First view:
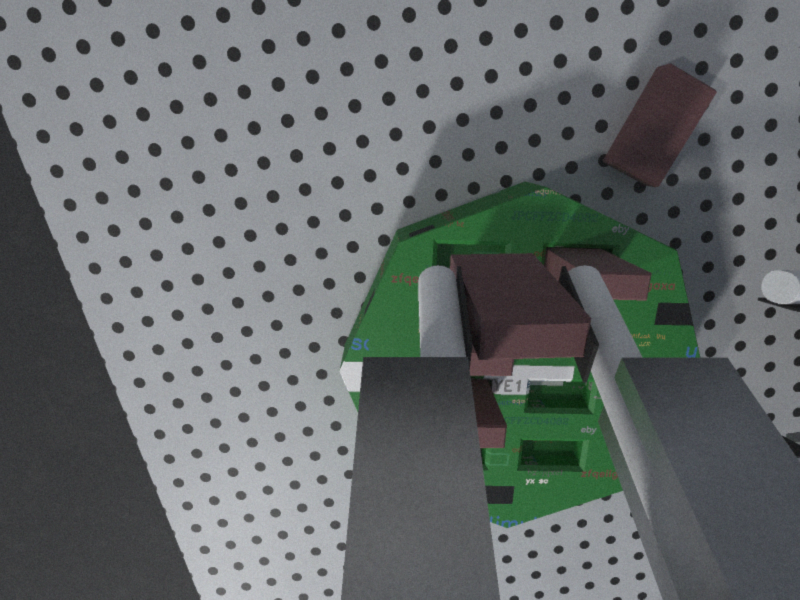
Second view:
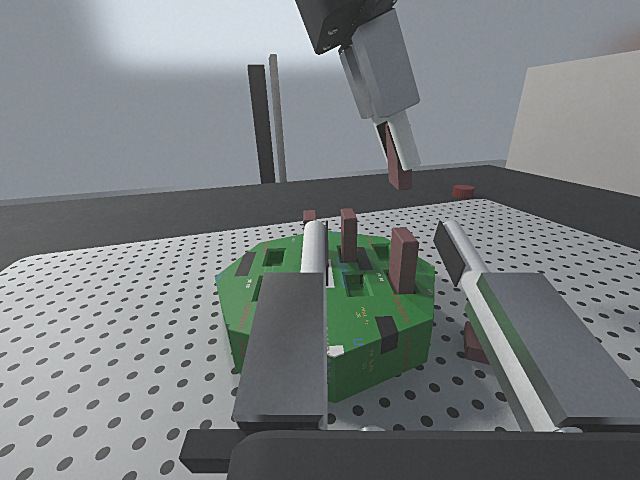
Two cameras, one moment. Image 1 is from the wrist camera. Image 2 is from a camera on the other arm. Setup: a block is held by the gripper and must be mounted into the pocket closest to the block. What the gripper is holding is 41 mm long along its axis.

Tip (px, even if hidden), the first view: (489, 268)
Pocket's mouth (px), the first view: (471, 261)
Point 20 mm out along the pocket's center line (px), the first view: (480, 274)
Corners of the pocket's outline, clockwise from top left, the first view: (438, 244), (506, 246), (503, 278), (436, 276)
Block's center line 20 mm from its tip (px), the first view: (508, 298)
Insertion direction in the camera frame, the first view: [-0.03, -0.29, 0.96]
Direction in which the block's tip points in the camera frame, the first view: [-0.07, -0.42, 0.91]
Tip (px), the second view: (400, 185)
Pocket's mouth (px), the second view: (384, 251)
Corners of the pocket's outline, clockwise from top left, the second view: (373, 244), (388, 244), (397, 259), (380, 259)
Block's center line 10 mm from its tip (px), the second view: (399, 171)
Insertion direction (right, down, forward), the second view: [0.03, 0.91, 0.41]
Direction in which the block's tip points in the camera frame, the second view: [0.17, 0.88, 0.45]
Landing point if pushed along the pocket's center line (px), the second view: (395, 249)
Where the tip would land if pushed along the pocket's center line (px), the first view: (464, 238)
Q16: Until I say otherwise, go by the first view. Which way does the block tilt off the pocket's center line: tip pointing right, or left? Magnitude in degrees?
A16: 2° left
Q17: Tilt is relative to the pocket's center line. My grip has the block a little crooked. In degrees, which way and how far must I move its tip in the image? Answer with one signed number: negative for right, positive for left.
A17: -2°
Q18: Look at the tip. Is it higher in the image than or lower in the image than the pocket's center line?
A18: Higher
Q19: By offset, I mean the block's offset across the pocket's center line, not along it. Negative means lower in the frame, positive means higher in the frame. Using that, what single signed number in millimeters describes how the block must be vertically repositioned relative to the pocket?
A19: -8.8 mm
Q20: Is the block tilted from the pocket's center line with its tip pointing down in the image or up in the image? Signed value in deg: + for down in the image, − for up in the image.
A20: -8
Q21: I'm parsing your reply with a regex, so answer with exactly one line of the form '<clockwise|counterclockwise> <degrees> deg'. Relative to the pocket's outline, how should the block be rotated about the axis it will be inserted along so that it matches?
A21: clockwise 2 deg
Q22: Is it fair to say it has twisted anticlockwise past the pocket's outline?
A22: Yes
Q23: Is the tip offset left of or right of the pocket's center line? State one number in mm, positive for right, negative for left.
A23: -3.0
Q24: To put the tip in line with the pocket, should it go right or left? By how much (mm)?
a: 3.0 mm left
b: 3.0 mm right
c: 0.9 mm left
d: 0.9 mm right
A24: b
